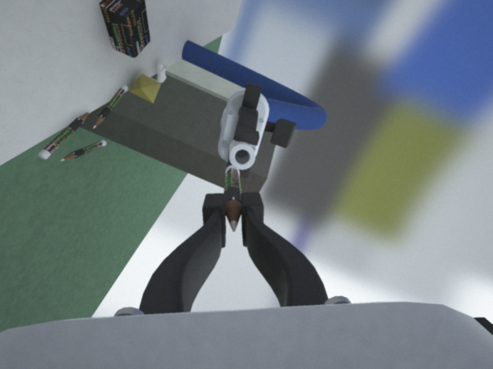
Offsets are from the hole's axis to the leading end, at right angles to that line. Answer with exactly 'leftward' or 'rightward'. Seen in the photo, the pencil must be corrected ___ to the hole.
rightward
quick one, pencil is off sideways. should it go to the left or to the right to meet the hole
to the right
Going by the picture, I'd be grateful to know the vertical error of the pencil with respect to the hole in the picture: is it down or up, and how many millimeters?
Down, 10.9 mm
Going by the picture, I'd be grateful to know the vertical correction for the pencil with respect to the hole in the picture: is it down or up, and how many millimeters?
Up, 10.9 mm
